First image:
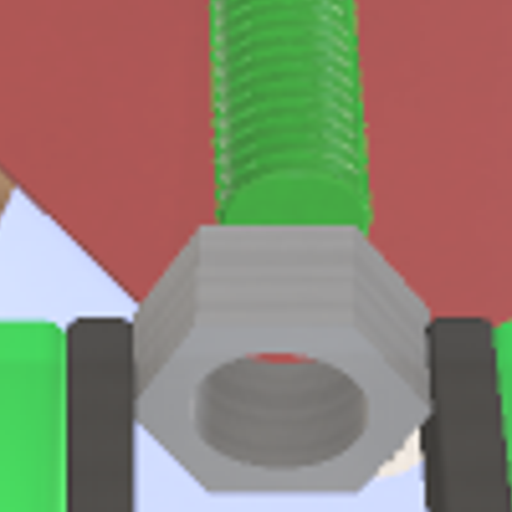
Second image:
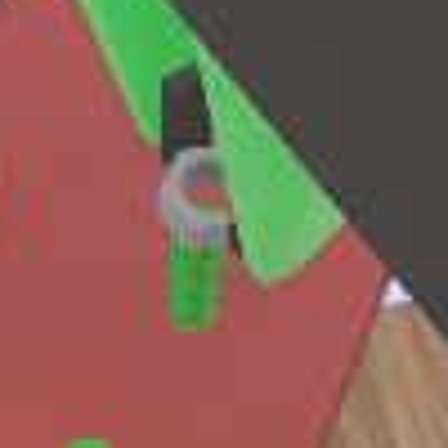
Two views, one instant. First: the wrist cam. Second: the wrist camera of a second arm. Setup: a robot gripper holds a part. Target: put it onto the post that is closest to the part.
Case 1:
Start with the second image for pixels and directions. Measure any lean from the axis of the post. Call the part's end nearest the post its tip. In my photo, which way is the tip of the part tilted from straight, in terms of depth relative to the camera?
Away from the camera
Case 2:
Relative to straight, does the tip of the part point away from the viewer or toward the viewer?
away
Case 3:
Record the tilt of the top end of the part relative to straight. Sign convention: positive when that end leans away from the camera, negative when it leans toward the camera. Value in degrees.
-3°
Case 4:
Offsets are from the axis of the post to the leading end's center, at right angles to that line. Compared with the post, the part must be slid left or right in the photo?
Left
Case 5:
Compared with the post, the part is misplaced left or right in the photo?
Right
